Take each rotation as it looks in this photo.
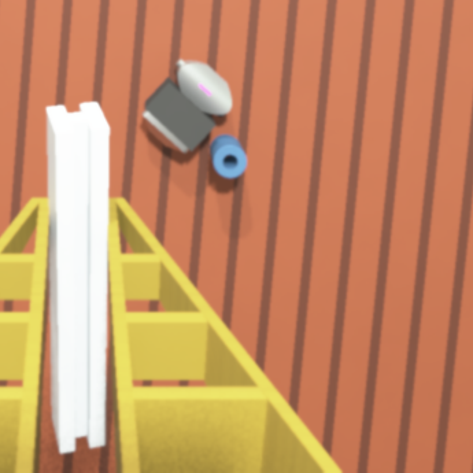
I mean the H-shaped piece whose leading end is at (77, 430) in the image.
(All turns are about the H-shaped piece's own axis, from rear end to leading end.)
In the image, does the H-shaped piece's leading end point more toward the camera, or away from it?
Away

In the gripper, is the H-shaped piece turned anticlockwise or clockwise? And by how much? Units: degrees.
Anticlockwise, 12 degrees

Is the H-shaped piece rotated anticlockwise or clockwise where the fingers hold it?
Anticlockwise
